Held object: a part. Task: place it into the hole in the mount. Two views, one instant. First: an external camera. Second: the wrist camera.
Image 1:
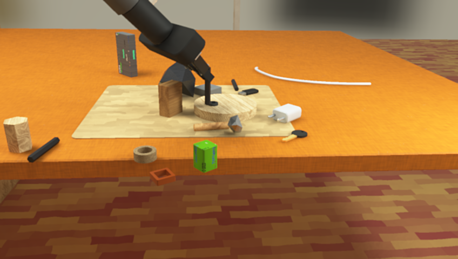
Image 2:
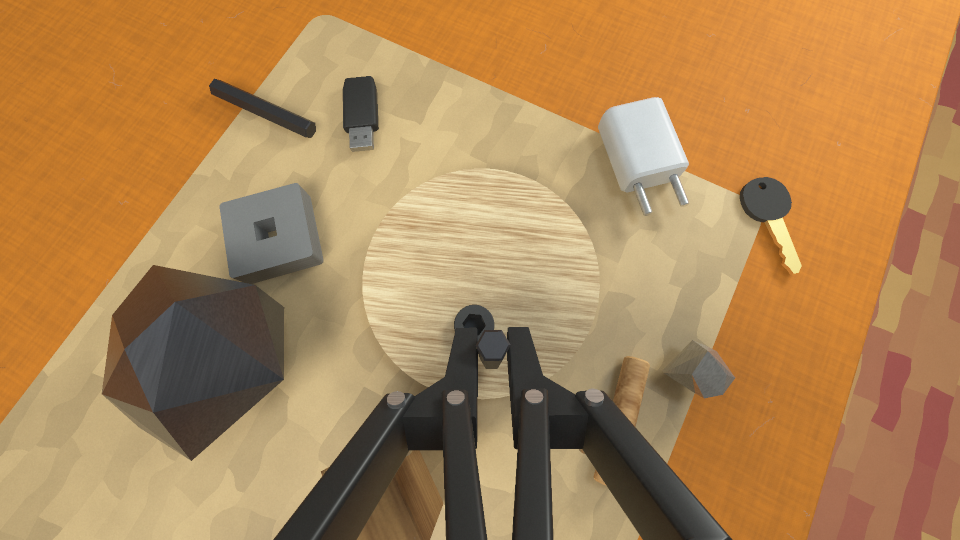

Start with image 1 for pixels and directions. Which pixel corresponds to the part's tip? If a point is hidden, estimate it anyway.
[207, 104]

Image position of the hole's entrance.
[213, 102]

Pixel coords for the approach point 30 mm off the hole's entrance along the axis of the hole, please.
[213, 85]

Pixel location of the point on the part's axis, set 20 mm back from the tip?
[207, 92]

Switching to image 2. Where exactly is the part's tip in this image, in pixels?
[491, 358]

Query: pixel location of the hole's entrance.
[474, 324]

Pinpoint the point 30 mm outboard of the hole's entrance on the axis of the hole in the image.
[471, 313]

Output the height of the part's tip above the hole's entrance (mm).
1.2

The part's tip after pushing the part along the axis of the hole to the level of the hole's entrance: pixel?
[491, 358]

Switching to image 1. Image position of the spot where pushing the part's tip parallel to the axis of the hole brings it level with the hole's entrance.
[207, 105]

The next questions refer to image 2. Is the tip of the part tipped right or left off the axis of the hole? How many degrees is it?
0°

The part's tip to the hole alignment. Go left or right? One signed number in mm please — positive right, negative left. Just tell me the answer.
-7.5

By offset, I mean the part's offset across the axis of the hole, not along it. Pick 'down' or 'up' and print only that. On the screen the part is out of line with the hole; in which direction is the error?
down
